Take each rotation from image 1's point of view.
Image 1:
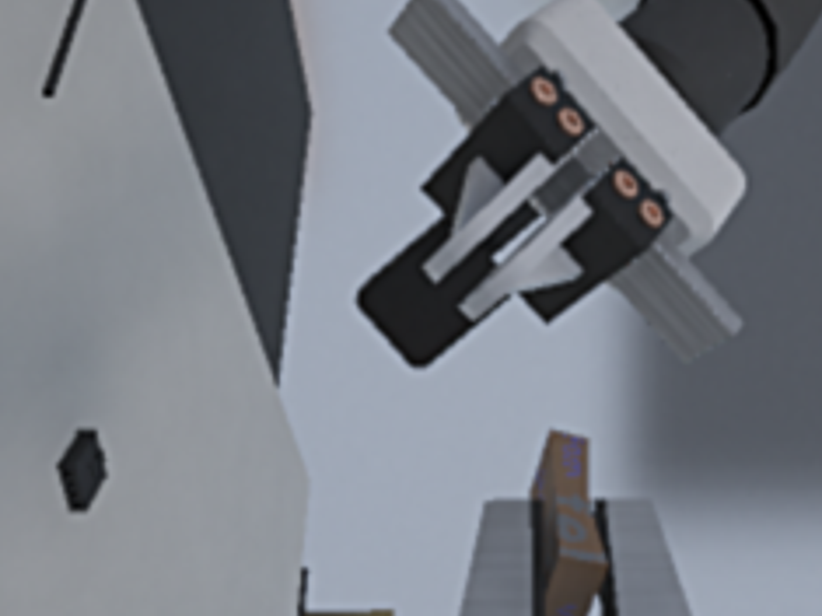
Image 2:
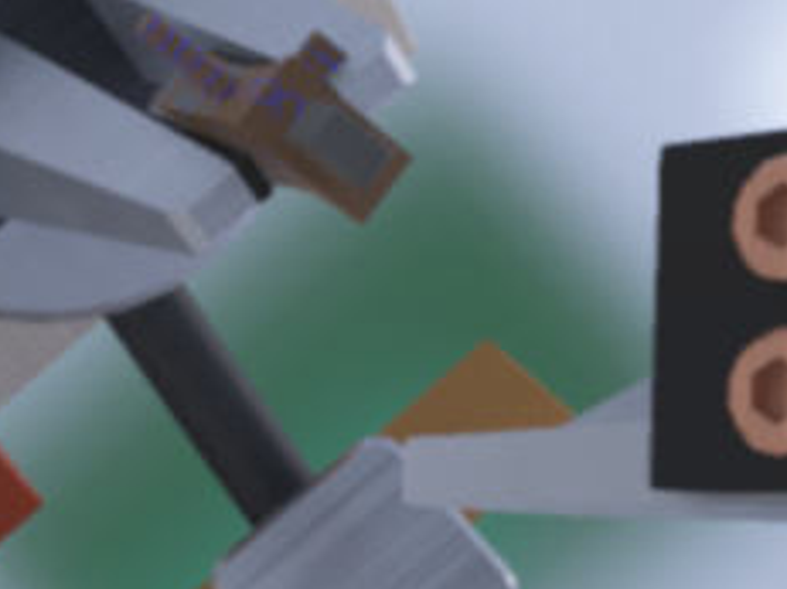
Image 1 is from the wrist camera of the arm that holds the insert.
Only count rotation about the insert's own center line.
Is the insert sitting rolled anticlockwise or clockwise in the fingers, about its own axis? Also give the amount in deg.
clockwise, 15 degrees
